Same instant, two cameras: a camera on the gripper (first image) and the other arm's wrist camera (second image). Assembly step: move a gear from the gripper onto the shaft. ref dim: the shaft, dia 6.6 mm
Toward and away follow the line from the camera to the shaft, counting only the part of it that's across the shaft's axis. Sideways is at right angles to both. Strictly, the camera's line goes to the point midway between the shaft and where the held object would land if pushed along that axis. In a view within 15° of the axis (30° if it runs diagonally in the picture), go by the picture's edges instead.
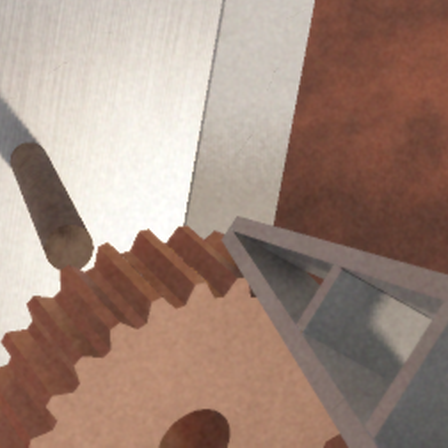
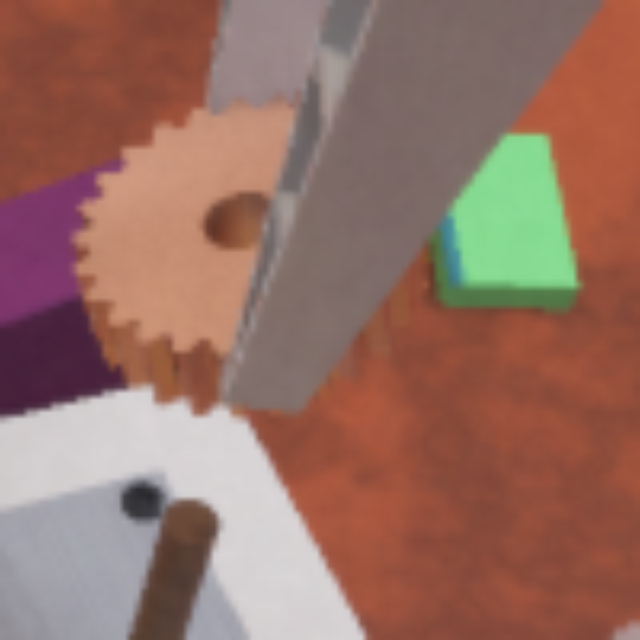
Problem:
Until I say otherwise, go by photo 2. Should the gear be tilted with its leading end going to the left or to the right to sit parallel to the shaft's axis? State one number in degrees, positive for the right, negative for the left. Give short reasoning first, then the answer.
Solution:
Leading end at [257, 287]
10 mm back along its center line: [241, 221]
If it were straight, that would be at [277, 220]
The difference has a component of 34.4 px to the left
At about 10.16 px/mm, that's 34.4 / 10.16 = 3.4 mm
Its tail end leans asin(3.4 / 10) = 20° that way, so its leading end points to the right
Answer: -20
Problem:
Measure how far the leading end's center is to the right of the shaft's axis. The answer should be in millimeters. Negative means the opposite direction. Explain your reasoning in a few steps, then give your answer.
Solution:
Leading end at [257, 287], shaft at [191, 521]
Gap along the axis ≈ 40.9 mm
Pushed straight on, it lands at [184, 524]
Its miss has a component of 5.8 px to the left
Scale that way ≈ 8.75 px/mm
Offset = 5.8 / 8.75 = 0.7 mm
Answer: -0.7
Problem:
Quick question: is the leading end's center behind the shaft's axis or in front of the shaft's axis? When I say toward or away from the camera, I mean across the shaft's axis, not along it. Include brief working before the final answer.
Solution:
Photo 2: leading end at [257, 287], shaft at [191, 521]
Photo 1: leading end at [140, 381], shaft at [69, 248]
Let g be the gap along the axis, d the offset away from photo 2's camera, and s the offset to the right in photo 2
s ≈ -0.7 mm
In photo 2 it looks 24.7 mm out along the axis: 0.62 g + 0.79 d = 24.7
In photo 1 it looks 0.9 mm across the axis (right is positive): -0.94 d - 0.34 s = 0.9
Solving: g = 40.7 mm, d = -0.7 mm
Answer: in front
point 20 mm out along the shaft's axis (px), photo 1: [94, 303]
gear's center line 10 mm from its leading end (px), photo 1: [193, 444]
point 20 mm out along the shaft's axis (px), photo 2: [225, 412]
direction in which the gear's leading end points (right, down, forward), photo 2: [0.31, 0.53, 0.79]
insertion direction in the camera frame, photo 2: [-0.04, 0.53, 0.84]
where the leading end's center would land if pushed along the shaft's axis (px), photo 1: [76, 248]
